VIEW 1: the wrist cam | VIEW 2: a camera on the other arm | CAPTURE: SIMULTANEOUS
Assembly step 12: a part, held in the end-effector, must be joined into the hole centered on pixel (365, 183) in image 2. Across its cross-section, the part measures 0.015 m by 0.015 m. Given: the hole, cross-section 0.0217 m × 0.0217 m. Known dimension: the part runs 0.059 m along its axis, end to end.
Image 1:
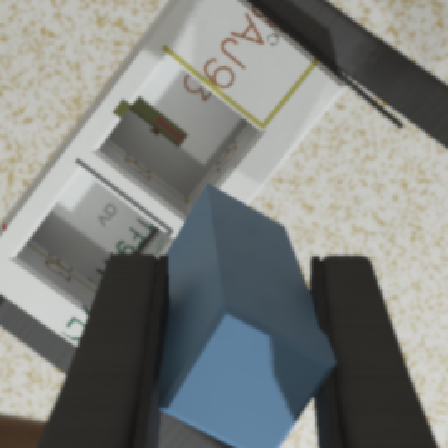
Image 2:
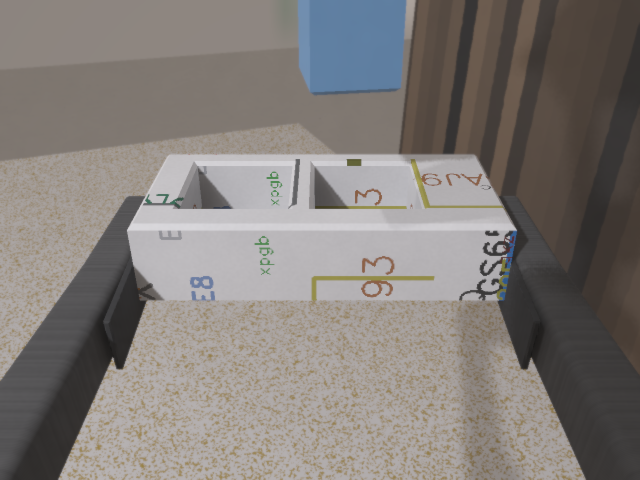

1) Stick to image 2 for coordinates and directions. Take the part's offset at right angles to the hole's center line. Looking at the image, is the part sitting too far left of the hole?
Yes
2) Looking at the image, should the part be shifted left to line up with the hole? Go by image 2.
No
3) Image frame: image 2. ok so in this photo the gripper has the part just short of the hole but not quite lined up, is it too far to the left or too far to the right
too far to the left
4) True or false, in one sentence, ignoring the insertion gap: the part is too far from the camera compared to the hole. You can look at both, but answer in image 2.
False, it is not too far from the camera.
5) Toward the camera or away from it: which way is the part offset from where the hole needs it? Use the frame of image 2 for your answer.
Toward
